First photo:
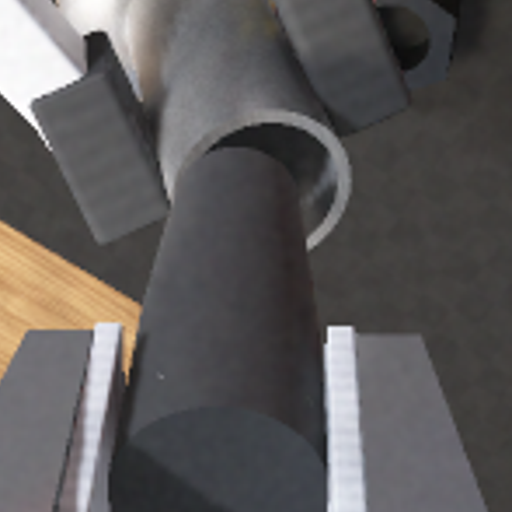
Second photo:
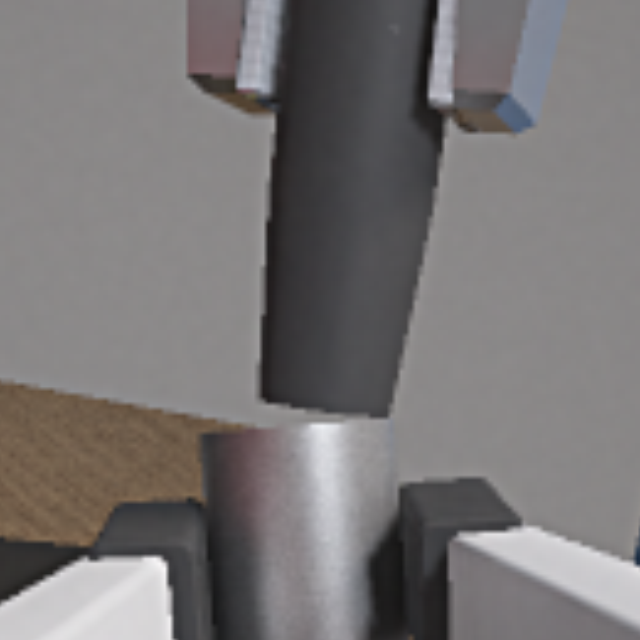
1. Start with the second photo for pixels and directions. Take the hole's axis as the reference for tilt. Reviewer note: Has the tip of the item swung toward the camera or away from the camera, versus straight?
The tip has swung 4.9° away from the camera.
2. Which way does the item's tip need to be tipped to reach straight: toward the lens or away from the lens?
Toward the lens, by 4.9°.
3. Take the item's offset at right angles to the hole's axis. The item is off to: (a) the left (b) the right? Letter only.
b
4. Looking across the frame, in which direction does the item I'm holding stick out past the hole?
To the right.
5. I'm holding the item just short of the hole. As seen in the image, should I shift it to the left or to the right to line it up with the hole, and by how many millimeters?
To the left, 3.1 mm
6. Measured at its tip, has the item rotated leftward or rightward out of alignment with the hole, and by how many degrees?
Leftward, 11.8°
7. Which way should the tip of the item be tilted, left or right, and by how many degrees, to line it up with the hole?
Right, 11.8 degrees
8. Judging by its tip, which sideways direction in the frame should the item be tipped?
Right
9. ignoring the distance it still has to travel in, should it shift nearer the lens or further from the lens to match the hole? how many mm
further from the lens, 1.3 mm
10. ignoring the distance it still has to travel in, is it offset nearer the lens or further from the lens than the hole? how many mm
nearer the lens, 1.3 mm
